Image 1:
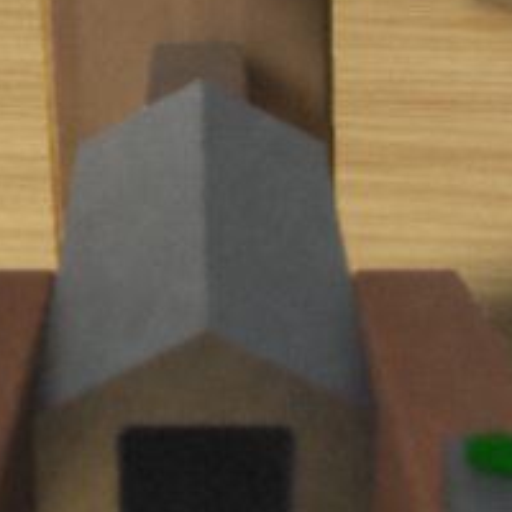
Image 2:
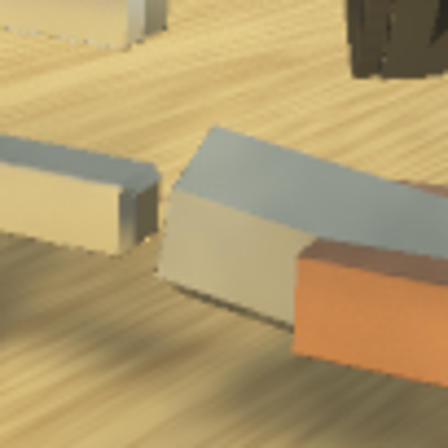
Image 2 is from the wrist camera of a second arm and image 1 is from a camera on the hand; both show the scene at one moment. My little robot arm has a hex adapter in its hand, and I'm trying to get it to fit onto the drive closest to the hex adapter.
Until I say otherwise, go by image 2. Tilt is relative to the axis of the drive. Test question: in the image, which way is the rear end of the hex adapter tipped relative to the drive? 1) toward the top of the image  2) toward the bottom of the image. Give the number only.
2
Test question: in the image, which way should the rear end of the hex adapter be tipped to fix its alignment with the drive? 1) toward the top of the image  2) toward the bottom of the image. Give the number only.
1
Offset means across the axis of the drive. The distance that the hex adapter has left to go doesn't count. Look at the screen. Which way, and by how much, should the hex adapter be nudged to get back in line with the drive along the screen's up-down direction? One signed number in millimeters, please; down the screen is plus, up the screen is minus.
+1.9 mm
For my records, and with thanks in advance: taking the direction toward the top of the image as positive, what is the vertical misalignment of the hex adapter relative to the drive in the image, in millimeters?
+1.9 mm
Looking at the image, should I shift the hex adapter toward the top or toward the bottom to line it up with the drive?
Shift it toward the bottom of the image.
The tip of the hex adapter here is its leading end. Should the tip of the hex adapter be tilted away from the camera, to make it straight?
Yes
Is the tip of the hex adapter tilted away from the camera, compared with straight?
No
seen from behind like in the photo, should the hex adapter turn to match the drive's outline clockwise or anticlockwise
anticlockwise
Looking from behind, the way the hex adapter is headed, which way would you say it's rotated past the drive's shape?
Clockwise.
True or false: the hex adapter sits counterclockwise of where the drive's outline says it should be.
False.
